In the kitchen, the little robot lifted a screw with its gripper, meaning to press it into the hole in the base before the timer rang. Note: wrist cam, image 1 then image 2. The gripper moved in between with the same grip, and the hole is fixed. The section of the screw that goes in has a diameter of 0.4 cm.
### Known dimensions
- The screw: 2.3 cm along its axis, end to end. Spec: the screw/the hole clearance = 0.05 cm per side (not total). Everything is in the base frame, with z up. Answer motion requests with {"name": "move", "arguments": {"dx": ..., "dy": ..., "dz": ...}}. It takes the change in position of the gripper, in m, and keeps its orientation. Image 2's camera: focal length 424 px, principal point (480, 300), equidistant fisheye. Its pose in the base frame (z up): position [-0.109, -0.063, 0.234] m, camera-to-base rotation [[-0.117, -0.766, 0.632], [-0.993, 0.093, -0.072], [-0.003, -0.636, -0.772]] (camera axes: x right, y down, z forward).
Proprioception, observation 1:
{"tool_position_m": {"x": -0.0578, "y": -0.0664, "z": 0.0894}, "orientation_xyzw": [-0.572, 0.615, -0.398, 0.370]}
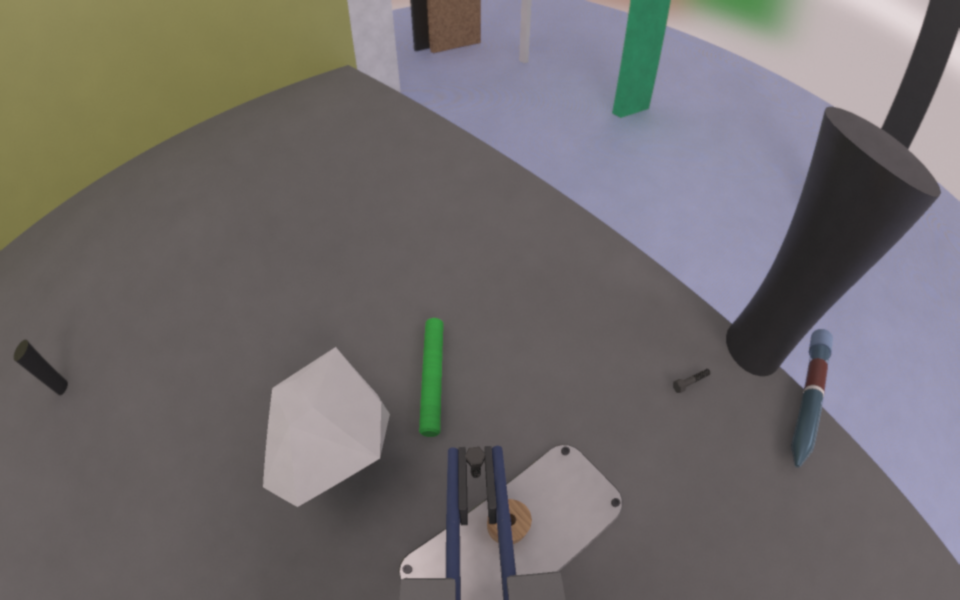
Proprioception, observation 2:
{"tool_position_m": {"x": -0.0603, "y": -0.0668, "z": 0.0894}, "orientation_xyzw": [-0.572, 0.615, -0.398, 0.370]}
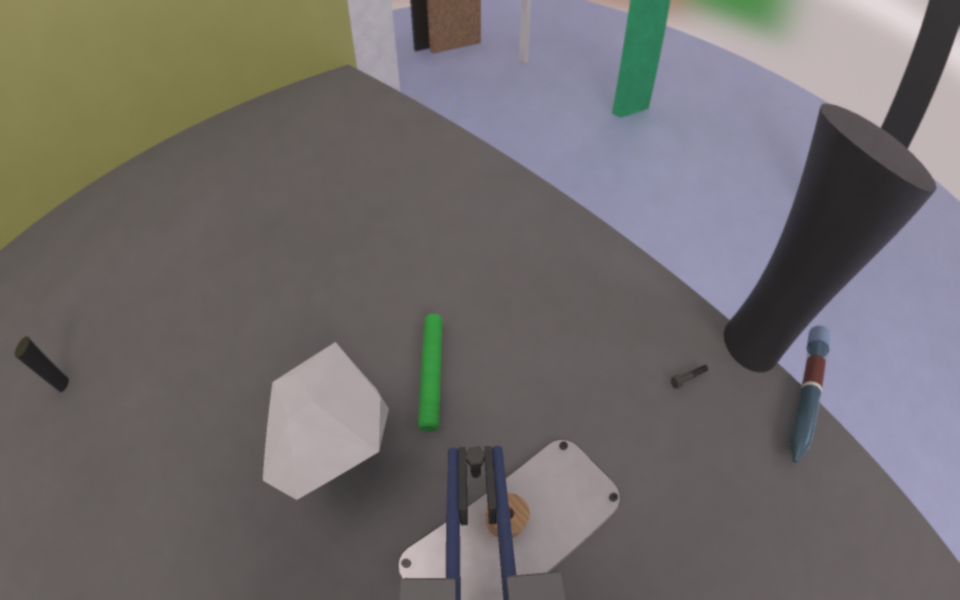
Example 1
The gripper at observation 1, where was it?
{"x": -0.0578, "y": -0.0664, "z": 0.0894}
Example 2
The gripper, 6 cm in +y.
{"name": "move", "arguments": {"dx": 0.0000, "dy": 0.0600, "dz": 0.0000}}
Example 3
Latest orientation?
[-0.572, 0.615, -0.398, 0.370]
